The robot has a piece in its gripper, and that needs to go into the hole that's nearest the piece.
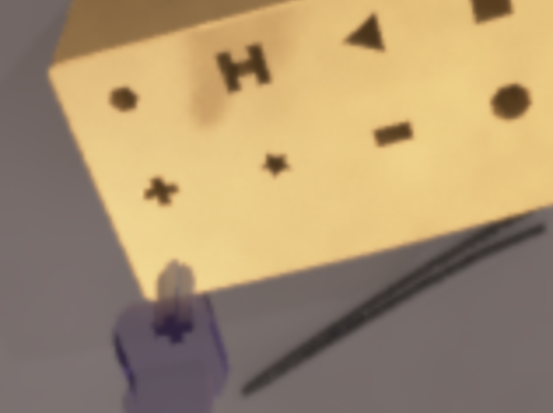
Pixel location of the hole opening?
[160, 192]
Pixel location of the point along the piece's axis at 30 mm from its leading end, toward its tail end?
[169, 385]
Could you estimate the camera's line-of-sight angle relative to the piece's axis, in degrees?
39°
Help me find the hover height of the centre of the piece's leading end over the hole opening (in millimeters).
20.0 mm
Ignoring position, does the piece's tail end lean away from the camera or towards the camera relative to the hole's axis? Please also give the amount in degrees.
Towards, 1°
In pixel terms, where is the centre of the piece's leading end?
[176, 266]
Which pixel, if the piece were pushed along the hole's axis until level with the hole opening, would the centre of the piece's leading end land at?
[181, 201]
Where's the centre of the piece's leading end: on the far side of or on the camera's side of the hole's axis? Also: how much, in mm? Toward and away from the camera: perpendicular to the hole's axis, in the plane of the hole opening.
Far side, 1.9 mm
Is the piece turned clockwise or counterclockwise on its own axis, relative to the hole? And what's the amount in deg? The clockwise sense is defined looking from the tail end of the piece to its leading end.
Unclear from this view: probably between 21° clockwise and 9° counterclockwise. I'd look again from closer, or from another side.
